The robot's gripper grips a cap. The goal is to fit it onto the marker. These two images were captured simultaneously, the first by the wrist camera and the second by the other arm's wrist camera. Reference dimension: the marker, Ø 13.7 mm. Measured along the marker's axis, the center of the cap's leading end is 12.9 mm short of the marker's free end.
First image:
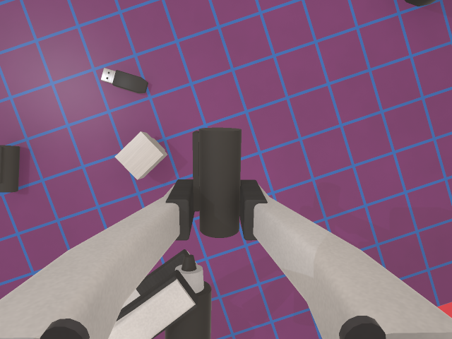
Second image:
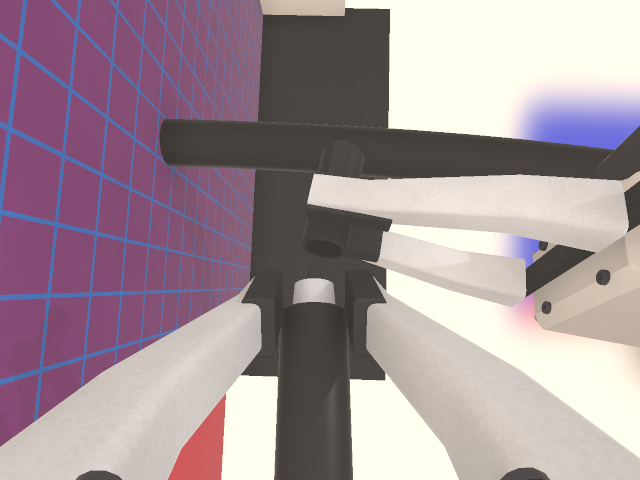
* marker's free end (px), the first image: (189, 255)
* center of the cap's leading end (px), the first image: (219, 229)
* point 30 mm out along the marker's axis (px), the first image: (190, 189)
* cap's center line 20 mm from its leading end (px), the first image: (219, 185)
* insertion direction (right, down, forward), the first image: [-0.02, 1.00, 0.03]
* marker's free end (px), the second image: (314, 268)
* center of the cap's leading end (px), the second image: (324, 249)
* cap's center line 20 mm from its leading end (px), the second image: (333, 203)
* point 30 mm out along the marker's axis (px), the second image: (314, 190)
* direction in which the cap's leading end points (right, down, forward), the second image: [-0.19, 0.89, -0.42]
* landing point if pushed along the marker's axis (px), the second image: (324, 282)
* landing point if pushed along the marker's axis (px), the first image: (218, 258)
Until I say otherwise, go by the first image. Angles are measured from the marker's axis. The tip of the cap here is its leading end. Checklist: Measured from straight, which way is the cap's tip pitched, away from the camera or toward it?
The tip is pitched 11° away from the camera.
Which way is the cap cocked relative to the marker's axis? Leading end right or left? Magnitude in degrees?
1 degree right
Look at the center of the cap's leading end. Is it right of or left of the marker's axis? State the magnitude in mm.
13 mm right
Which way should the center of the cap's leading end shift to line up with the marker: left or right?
left
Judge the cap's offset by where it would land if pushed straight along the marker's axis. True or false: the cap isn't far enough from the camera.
True
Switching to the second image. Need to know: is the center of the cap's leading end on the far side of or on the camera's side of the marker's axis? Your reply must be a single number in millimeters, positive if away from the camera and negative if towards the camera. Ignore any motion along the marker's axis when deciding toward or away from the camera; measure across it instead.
13
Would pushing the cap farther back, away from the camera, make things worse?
Yes
